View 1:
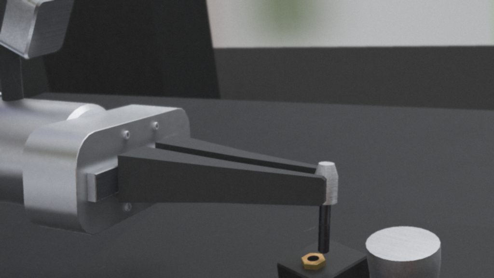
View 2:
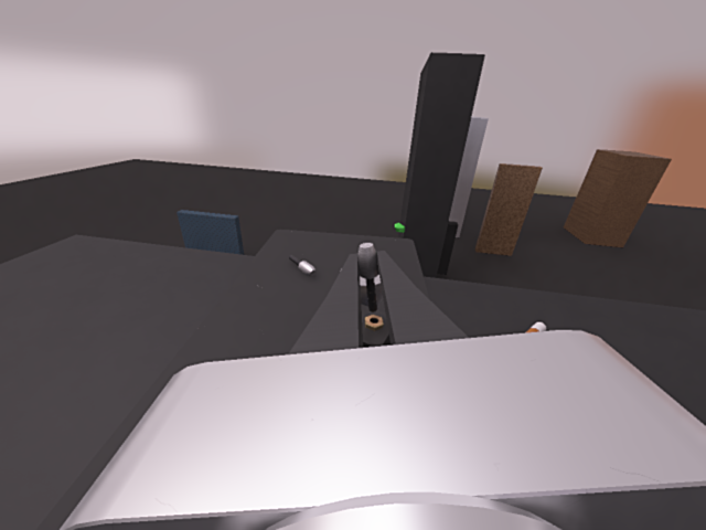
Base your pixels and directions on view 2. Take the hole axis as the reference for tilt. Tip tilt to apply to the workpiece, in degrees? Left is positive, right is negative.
+10.2°
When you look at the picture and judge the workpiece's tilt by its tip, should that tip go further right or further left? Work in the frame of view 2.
The tip should go further left.
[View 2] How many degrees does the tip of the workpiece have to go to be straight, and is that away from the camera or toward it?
3.1°, away from the camera
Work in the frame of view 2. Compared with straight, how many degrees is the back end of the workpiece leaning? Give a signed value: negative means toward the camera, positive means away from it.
+3.1°
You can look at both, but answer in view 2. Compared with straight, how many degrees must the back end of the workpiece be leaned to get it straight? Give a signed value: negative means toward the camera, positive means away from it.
-3.1°
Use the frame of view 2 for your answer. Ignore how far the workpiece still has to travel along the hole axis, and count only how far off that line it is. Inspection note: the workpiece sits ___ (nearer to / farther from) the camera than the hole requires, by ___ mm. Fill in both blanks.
Farther from, 6.2 mm
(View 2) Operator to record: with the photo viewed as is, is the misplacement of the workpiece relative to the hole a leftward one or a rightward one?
Leftward
